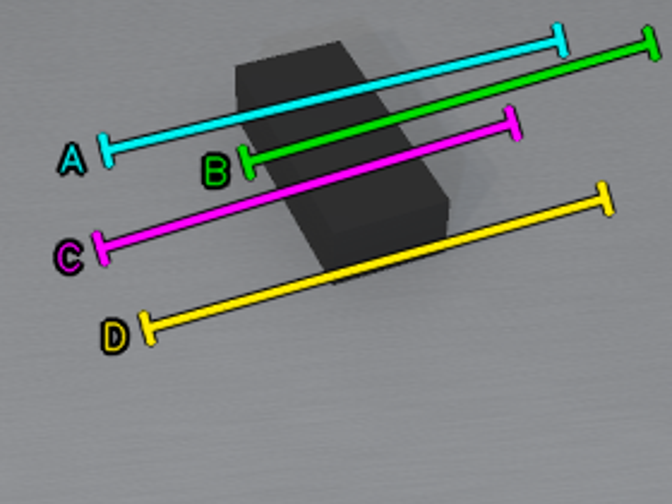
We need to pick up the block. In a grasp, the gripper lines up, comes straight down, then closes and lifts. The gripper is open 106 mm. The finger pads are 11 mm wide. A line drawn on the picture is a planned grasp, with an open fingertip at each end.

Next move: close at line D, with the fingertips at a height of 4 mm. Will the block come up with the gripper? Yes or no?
Yes
